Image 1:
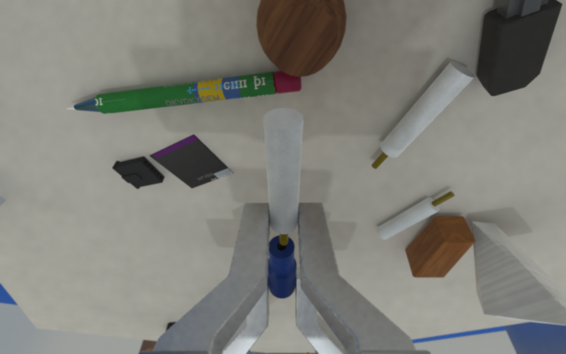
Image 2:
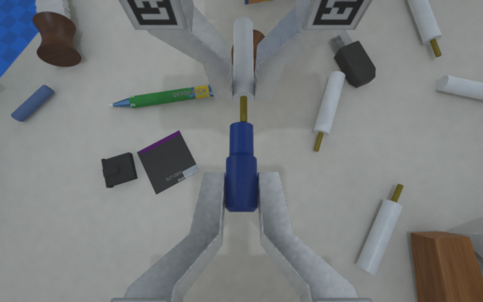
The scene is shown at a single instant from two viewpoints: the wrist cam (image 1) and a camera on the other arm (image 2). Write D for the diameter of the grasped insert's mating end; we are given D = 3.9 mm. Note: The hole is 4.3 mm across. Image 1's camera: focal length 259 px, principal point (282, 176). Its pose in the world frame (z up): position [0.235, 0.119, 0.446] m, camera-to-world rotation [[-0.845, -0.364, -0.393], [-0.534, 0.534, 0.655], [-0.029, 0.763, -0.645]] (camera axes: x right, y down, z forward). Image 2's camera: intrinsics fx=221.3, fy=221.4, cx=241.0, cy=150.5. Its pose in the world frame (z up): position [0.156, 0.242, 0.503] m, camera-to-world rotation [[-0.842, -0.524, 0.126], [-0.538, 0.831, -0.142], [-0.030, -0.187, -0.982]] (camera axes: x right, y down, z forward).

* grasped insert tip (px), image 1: (283, 241)
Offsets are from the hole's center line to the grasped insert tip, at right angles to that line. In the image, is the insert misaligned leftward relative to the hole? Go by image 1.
No
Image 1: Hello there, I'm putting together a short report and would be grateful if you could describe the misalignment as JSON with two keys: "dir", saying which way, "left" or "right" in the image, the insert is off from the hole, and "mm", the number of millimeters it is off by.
{"dir": "right", "mm": 1.1}
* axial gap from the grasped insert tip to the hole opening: 2.7 mm
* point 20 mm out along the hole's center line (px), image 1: (281, 219)
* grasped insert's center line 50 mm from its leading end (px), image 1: (283, 156)
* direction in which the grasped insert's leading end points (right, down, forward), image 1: [0.00, 0.72, 0.69]
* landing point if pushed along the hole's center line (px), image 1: (283, 245)
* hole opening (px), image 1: (281, 246)
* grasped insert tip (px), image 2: (243, 122)
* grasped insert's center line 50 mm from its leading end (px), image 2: (243, 44)
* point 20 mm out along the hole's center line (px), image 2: (241, 92)
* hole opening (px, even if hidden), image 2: (241, 126)
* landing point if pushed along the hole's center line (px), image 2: (243, 127)
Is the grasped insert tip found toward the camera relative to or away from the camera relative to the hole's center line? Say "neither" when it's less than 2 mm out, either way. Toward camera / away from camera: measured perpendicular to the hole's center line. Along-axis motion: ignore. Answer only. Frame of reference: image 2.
neither
